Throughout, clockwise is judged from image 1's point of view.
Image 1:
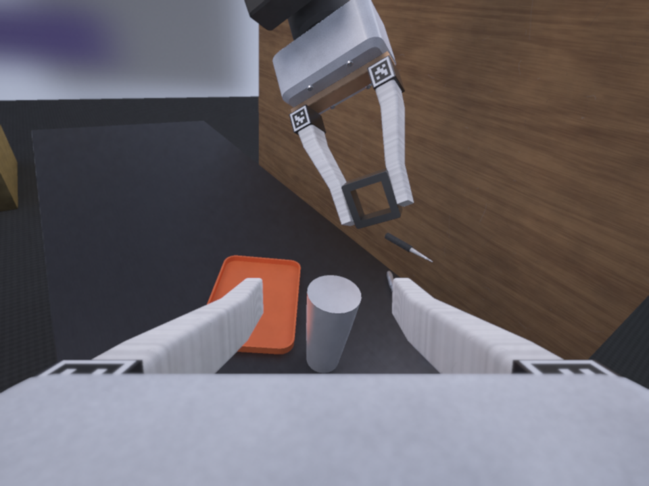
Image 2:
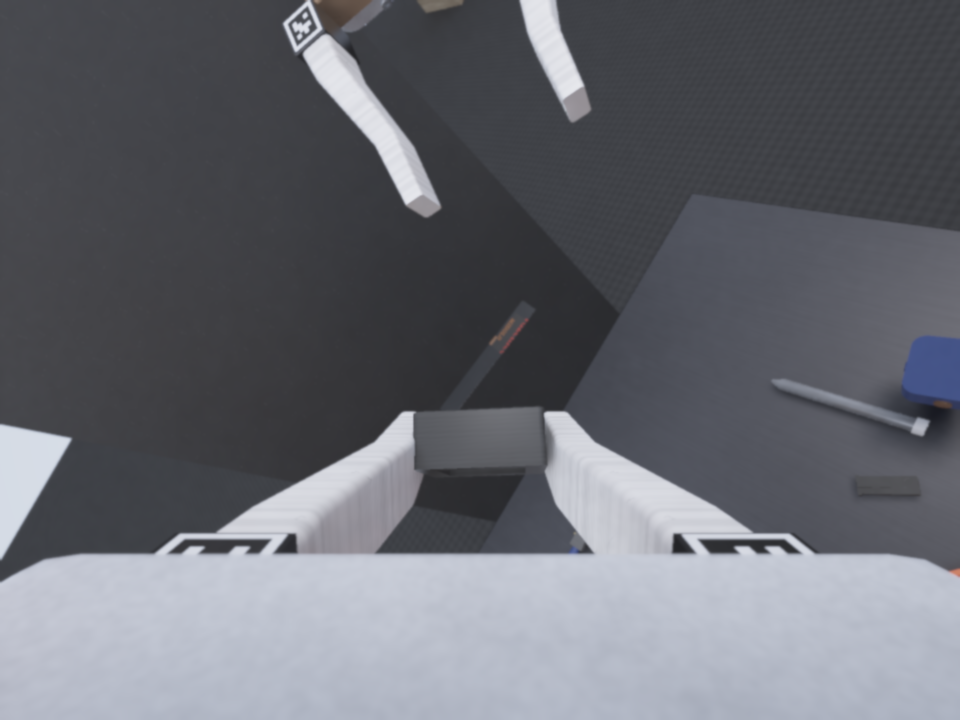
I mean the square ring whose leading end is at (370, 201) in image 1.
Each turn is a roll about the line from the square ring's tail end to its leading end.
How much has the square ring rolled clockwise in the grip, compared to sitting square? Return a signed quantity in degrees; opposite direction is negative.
5
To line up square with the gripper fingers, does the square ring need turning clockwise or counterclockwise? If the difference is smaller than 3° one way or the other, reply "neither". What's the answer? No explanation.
counterclockwise
